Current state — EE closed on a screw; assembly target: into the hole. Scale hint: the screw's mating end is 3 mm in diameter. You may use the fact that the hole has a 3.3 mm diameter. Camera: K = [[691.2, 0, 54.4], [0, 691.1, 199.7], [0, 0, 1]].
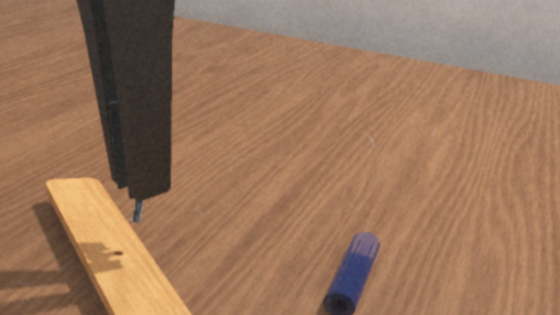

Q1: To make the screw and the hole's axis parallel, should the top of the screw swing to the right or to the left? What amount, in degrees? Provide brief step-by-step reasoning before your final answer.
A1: Lower end at (135, 221)
10 mm back along its center line: (140, 195)
If it were straight, that would be at (139, 194)
The difference has a component of 1.4 px to the right
At about 3.01 px/mm, that's 1.4 / 3.01 = 0.5 mm
Its top leans asin(0.5 / 10) = 3° that way, so its lower end points to the left
So: left, 3 deg

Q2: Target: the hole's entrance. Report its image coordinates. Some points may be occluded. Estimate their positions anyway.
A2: (118, 252)

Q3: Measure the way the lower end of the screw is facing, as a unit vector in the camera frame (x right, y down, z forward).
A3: [-0.09, 0.85, 0.51]

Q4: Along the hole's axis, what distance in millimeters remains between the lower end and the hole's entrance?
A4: 11.9 mm

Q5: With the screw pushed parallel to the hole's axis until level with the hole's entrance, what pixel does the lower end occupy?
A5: (132, 251)

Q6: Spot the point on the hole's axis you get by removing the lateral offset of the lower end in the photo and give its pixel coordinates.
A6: (121, 222)
